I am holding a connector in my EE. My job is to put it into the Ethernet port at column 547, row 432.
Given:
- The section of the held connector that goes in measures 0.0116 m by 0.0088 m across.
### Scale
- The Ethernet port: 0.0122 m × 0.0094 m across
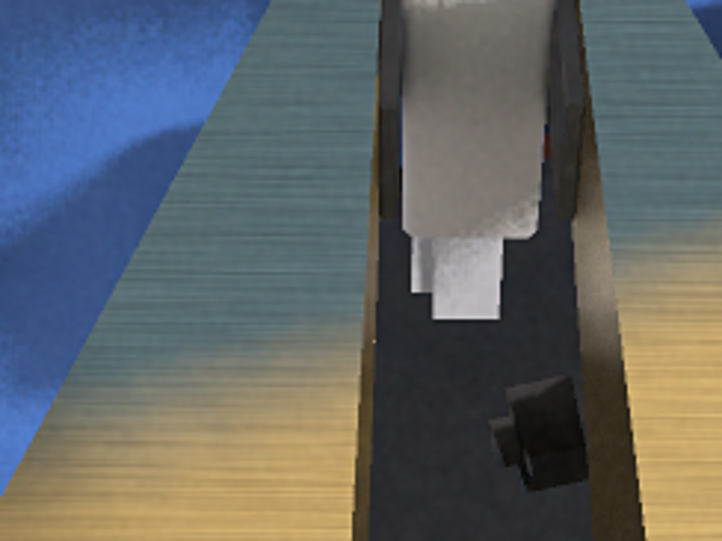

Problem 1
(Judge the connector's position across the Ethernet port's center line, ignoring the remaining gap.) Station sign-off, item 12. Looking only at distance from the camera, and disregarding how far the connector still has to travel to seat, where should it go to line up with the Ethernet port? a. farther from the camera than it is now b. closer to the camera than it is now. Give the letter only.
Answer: b
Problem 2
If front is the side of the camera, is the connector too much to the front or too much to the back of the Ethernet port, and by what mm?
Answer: Too much to the back, 13.0 mm.
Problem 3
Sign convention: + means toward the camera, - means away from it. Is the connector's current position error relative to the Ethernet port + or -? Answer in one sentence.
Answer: The error is -.
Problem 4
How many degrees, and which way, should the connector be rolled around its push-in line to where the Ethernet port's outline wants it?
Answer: 6.4° counterclockwise.
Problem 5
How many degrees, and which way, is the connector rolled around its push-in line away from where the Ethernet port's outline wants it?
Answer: 6.4° clockwise.
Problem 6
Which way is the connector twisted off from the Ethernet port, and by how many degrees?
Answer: Clockwise, 6.4°
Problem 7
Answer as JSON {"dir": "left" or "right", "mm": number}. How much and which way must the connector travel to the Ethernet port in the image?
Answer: {"dir": "right", "mm": 2.7}
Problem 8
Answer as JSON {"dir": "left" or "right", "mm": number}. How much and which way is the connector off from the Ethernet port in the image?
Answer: {"dir": "left", "mm": 2.7}
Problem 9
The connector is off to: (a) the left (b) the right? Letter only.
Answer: a
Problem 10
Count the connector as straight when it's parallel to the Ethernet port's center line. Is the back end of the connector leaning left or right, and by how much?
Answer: Right, 13.5°
